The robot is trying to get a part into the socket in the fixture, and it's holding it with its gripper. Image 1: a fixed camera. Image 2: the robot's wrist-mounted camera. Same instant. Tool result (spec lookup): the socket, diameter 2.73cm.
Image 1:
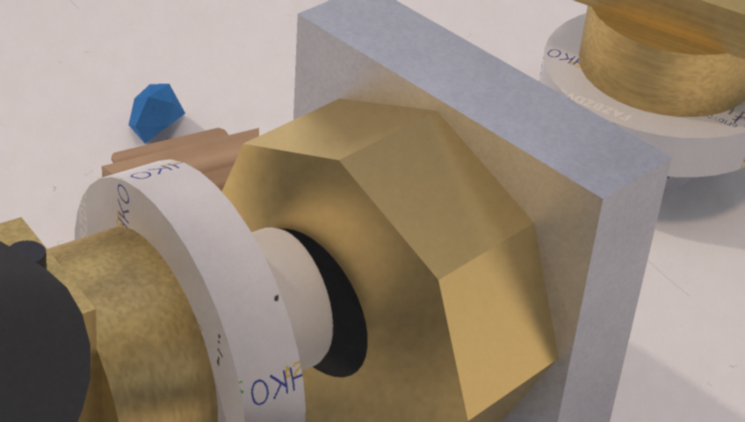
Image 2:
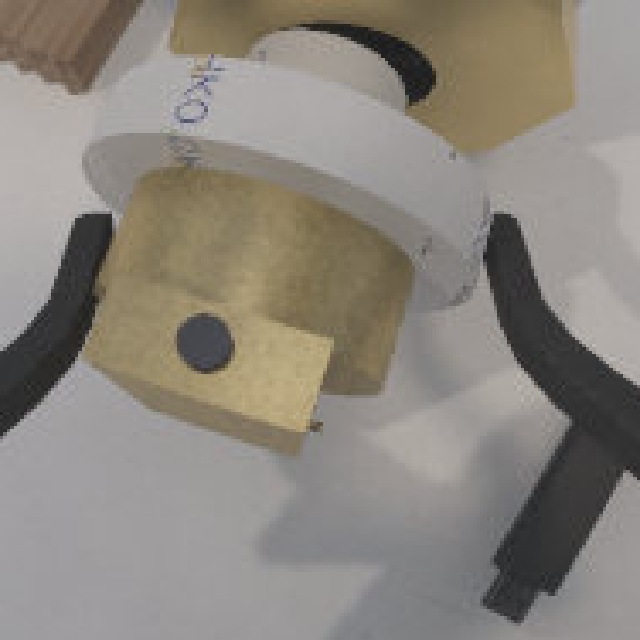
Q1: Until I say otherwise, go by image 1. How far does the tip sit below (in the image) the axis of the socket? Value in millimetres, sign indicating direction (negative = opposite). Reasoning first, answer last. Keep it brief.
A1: Tip at [293, 295], socket at [310, 303]
Gap along the axis ≈ 1.9 mm
Pushed straight in, it lands at [302, 290]
Its miss has a component of 16.1 px toward the top of the picture
Scale that way ≈ 6.02 px/mm
Offset = 16.1 / 6.02 = 2.7 mm
Answer: -2.7
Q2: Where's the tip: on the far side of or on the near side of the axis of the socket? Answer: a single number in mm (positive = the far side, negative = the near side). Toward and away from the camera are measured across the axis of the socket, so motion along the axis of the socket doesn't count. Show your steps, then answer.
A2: Image 1: tip at [293, 295], socket at [310, 303]
Image 2: tip at [328, 76], socket at [344, 71]
Let g be the gap along the axis, d the offset away from image 1's camera, and s the offset downward in image 1
s ≈ -2.7 mm
In image 1 it looks 1.8 mm out along the axis: 0.85 g + 0.52 d = 1.8
In image 2 it looks -2.2 mm across the axis (right is positive): -0.63 d + 0.78 s = -2.2
Solving: g = 2.0 mm, d = 0.1 mm
Answer: 0.1
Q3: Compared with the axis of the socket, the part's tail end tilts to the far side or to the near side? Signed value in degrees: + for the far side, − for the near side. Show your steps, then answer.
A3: If it were straight, the part would be seen about 59° from end-on
It's seen about 63° from end-on
Its tail end leans 63 - 59 = 4° to the far side, so its tip points to the near side
Answer: 4
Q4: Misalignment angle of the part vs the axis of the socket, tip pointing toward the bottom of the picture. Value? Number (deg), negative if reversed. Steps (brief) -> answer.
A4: Tip at [293, 295]
30 mm back along its center line: [131, 354]
If it were straight, that would be at [147, 377]
The difference has a component of 27.6 px toward the top of the picture
At about 6.48 px/mm, that's 27.6 / 6.48 = 4.3 mm
Its tail end leans asin(4.3 / 30) = 8° that way, so its tip points toward the bottom of the picture
Answer: 8
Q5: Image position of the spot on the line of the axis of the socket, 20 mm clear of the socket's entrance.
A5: [217, 357]
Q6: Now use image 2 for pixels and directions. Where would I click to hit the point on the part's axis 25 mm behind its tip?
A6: [275, 231]
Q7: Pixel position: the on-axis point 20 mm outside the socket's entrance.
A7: [326, 197]
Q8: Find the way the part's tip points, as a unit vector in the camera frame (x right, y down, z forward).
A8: [0.30, -0.86, 0.42]
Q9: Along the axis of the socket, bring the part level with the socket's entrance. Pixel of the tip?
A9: [330, 64]
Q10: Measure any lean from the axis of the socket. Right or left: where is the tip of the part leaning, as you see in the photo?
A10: right
